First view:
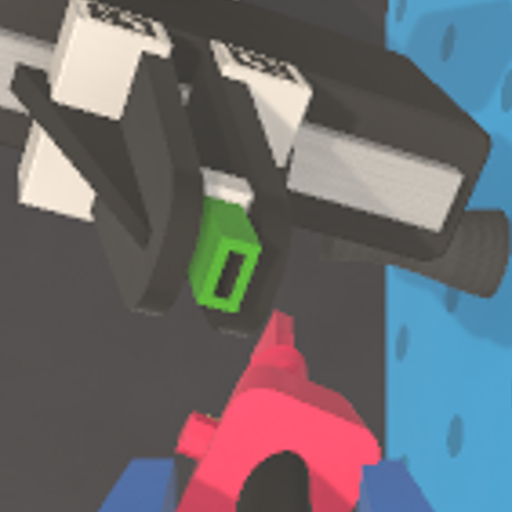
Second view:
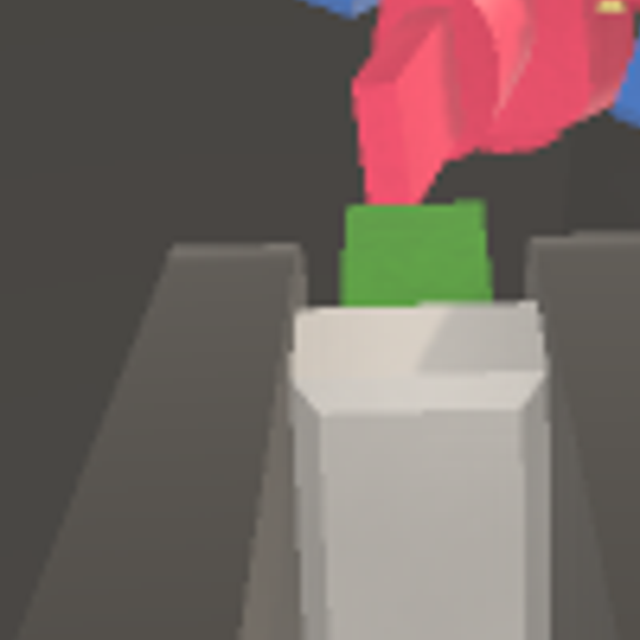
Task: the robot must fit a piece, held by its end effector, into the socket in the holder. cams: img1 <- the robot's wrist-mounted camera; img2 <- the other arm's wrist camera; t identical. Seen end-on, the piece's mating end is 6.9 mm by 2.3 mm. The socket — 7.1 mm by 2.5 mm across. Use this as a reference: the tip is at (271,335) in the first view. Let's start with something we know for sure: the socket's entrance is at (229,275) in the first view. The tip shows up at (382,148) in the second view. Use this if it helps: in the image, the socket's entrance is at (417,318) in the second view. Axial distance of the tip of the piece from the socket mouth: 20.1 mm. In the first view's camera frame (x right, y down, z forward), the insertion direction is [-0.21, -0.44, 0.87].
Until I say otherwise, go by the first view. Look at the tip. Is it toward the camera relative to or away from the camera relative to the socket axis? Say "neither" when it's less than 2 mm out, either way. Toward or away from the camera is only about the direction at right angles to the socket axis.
neither
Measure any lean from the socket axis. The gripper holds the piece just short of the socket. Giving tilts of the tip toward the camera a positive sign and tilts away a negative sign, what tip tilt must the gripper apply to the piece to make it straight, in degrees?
+8°
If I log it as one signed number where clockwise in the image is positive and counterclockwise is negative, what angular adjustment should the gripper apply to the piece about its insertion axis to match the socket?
-5°
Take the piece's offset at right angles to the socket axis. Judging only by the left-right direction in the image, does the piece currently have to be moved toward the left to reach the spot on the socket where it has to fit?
Yes
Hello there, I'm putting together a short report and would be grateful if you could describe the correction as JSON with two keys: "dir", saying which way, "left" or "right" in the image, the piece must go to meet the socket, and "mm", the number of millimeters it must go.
{"dir": "left", "mm": 2.1}
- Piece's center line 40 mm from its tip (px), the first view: (272,504)
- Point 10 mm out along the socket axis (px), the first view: (242,307)
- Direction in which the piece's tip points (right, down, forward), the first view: [-0.02, -0.37, 0.93]
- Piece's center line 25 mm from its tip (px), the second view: (471,17)
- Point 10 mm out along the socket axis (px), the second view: (415,242)
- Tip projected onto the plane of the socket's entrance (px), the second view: (381,286)
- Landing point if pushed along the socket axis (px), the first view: (243,268)
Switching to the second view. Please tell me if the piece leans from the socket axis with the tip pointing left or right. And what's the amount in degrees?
Left, 12°
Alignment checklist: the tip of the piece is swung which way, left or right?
left
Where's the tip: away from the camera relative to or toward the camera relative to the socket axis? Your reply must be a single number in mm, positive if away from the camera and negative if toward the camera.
-1.5
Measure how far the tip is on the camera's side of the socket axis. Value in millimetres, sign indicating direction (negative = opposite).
1.5
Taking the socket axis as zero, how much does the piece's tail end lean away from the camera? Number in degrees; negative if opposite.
-1
